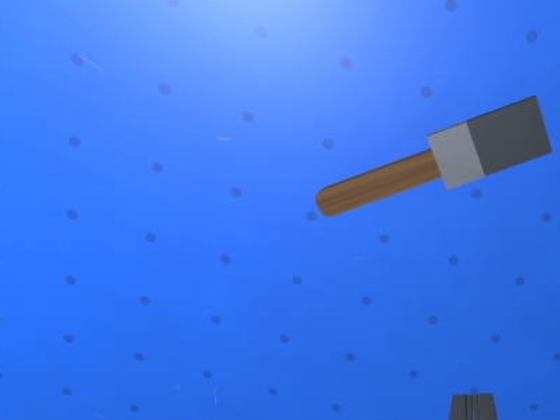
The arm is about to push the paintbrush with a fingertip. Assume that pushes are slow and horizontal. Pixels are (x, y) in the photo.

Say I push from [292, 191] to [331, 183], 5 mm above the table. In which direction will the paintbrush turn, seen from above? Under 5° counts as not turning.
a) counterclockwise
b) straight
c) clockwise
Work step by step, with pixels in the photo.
In the photo, it goes mostly right.
The center of mass is at [442, 160].
The push's line passes through the center of mass.
Pushing right, through the center of mass, slides it with almost no turn.
Answer: b
